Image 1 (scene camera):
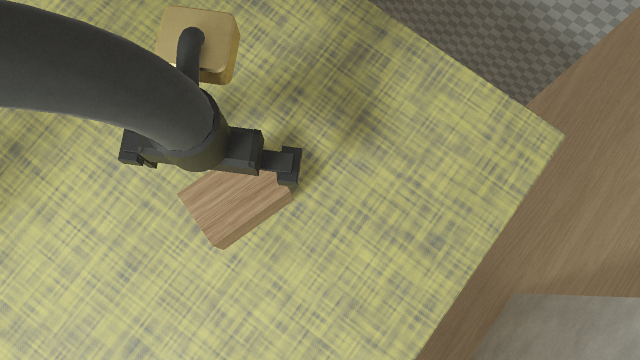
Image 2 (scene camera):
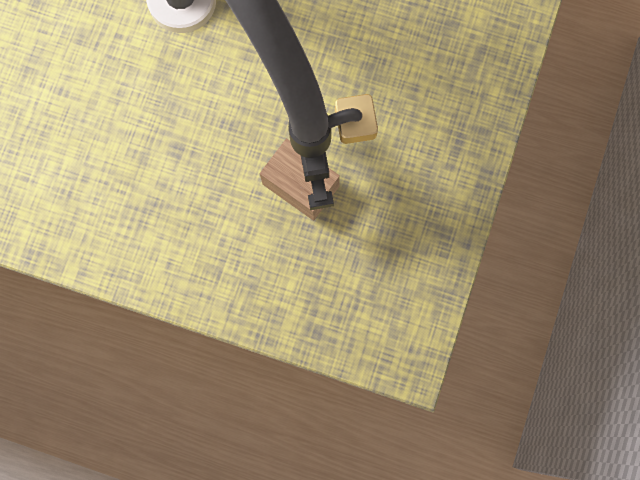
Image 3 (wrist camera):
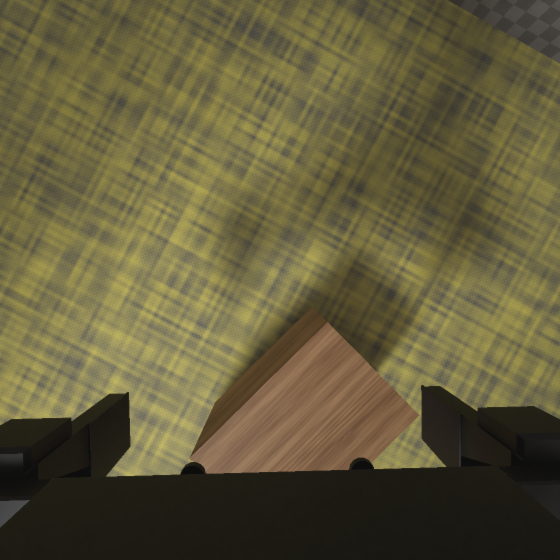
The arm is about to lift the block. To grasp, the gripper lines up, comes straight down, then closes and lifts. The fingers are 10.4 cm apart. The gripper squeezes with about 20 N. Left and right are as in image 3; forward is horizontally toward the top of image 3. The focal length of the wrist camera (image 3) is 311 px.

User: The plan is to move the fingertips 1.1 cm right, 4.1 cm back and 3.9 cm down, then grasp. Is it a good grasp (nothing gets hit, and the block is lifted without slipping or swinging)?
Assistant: No.

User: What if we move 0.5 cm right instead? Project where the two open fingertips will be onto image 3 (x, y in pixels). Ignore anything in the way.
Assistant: (144, 418) and (433, 411)

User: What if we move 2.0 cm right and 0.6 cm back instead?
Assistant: (185, 436) and (474, 428)

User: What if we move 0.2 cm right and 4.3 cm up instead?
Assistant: (46, 514) and (523, 499)

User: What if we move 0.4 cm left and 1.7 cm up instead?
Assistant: (88, 446) and (433, 437)
